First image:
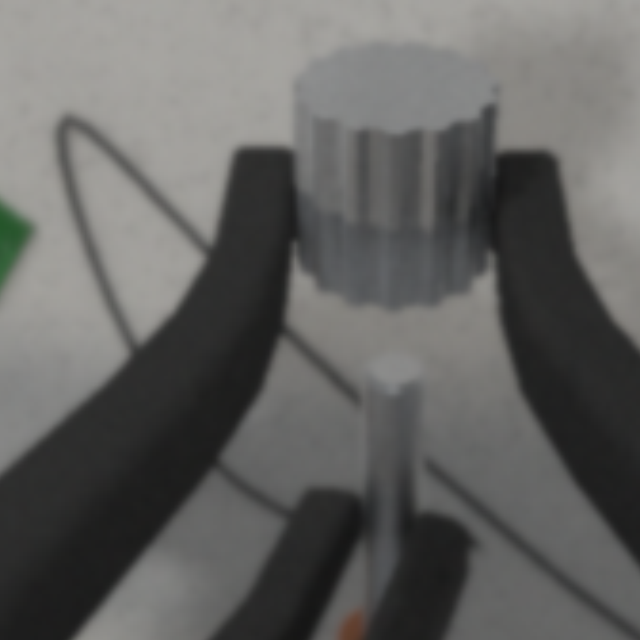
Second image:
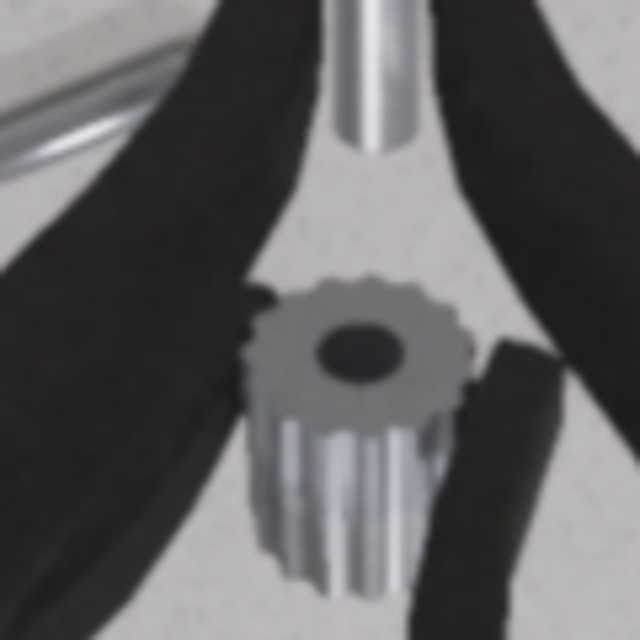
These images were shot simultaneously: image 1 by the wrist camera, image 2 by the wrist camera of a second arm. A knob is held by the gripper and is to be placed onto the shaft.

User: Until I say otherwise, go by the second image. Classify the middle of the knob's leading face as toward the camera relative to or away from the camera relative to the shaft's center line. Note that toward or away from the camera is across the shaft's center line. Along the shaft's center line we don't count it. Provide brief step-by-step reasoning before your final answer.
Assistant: The second image: leading end at (360, 352), shaft at (376, 132)
The first image: leading end at (393, 254), shaft at (395, 368)
Let g be the gap along the axis, d the offset away from the second image's camera, and s the offset to the right in the second image
s ≈ -1.3 mm
In the second image it looks 16.7 mm out along the axis: 0.79 g - 0.61 d = 16.7
In the first image it looks 10.4 mm out along the axis: 0.79 g + 0.58 d + 0.19 s = 10.4
Solving: g = 17.2 mm, d = -5.1 mm
Answer: toward
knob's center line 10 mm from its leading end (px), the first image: (395, 160)
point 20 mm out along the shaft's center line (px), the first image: (398, 199)
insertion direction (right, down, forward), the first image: [-0.01, 0.86, 0.50]
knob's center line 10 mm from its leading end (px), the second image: (360, 445)
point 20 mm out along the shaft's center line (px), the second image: (376, 333)
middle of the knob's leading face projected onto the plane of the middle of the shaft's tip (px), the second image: (359, 176)
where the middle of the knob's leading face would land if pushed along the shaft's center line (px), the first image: (391, 400)
